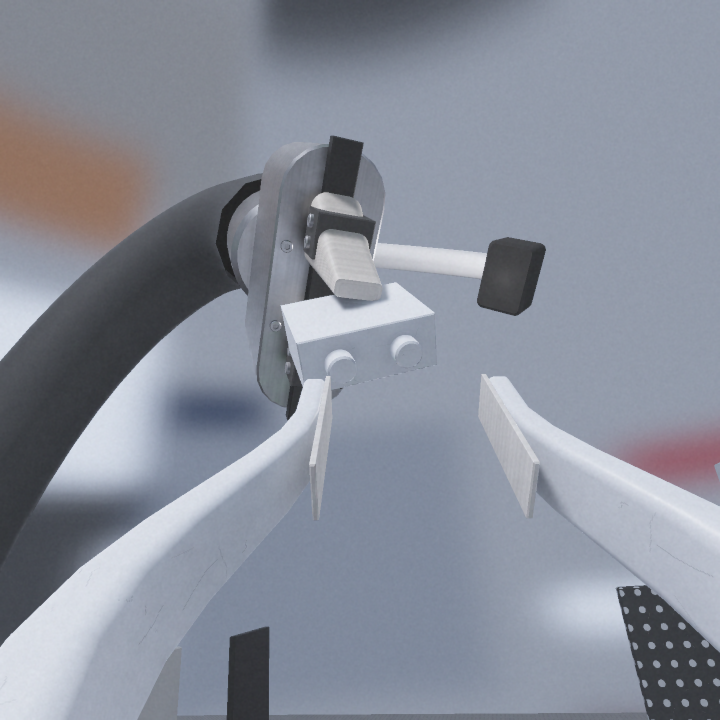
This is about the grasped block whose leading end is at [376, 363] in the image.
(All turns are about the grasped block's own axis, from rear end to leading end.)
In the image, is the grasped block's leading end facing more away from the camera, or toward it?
toward
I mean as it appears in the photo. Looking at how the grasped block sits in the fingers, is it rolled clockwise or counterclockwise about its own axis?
counterclockwise
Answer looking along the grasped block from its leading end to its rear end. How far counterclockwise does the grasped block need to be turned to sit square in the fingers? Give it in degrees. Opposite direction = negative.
-19
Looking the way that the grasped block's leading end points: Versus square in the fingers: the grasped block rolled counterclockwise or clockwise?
clockwise
